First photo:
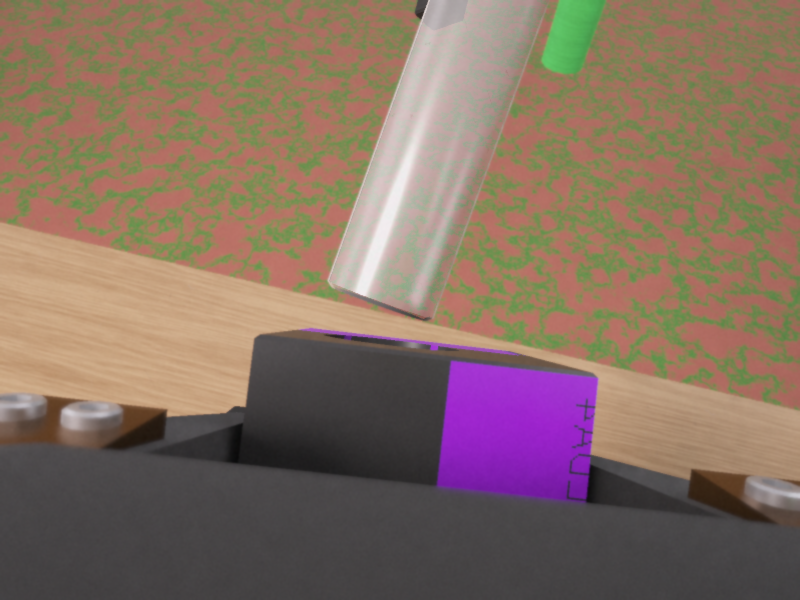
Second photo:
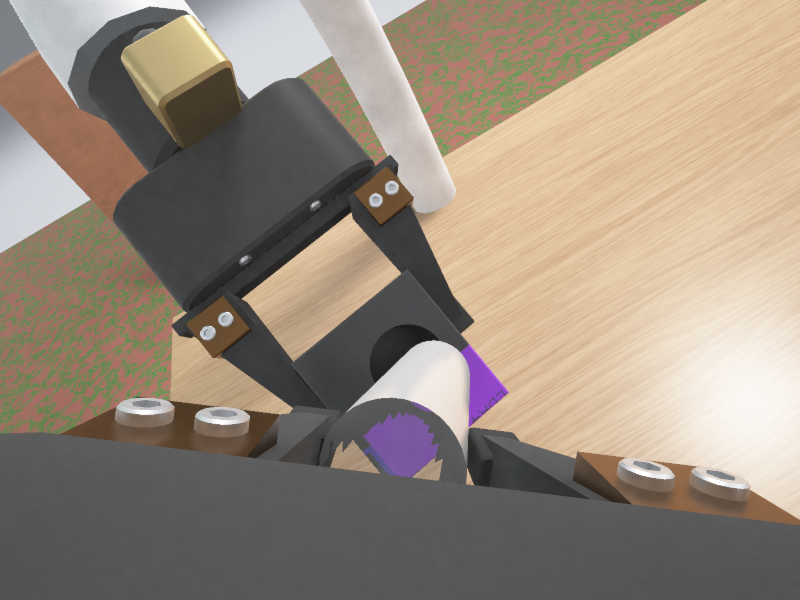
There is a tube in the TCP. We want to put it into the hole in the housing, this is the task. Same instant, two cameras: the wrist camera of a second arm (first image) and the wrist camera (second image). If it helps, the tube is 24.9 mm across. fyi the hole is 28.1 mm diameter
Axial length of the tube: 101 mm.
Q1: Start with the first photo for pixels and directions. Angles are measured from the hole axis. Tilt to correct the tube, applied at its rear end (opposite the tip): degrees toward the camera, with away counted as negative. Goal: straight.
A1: -4°
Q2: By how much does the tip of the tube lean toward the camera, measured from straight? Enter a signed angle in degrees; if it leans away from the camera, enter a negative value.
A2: -4°
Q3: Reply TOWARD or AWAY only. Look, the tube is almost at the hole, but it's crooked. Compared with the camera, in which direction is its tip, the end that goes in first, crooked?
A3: AWAY
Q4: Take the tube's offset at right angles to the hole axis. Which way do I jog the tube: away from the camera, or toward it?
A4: toward
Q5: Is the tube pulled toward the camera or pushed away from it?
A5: pushed
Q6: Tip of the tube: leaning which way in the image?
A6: Left
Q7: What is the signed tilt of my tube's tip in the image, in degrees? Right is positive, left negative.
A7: -13°
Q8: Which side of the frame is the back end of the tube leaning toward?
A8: Right
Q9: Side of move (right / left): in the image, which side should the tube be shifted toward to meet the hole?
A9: Right
